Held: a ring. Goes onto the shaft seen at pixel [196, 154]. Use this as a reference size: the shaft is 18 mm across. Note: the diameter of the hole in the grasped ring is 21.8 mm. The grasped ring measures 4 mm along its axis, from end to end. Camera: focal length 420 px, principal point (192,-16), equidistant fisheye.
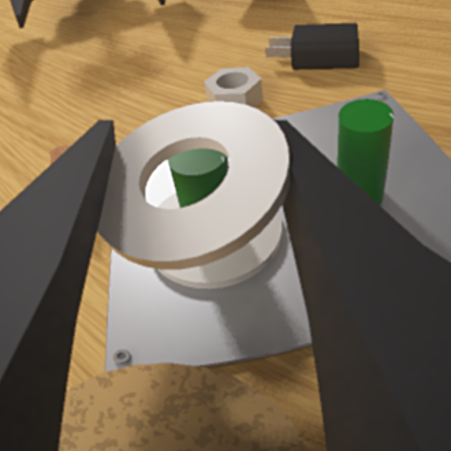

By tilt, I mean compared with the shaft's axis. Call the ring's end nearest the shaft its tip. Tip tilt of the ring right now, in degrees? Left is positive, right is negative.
-11°

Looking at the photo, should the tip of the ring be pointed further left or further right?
It should be pointed further left.

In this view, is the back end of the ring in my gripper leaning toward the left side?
Yes

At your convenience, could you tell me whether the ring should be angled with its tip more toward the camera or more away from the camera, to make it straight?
Toward

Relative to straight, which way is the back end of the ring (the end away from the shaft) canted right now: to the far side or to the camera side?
Camera side

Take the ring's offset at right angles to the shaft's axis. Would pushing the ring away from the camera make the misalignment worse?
No
